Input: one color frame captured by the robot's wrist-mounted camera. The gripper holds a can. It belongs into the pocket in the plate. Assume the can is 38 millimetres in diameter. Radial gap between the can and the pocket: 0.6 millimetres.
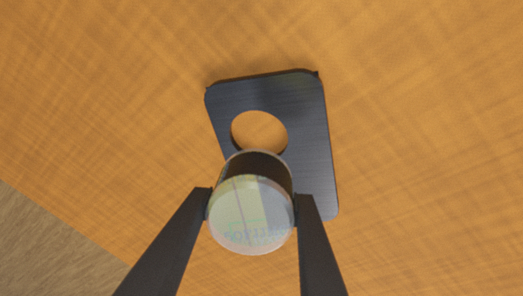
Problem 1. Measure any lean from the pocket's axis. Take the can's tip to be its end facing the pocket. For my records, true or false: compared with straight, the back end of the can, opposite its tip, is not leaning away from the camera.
True
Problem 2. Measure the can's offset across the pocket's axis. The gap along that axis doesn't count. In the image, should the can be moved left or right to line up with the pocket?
Left
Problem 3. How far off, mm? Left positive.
-7.4 mm
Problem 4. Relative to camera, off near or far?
Near
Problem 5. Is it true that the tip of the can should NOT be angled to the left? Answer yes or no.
yes
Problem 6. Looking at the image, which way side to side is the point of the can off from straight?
Left
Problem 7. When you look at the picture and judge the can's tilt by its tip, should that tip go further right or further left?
The tip should go further right.
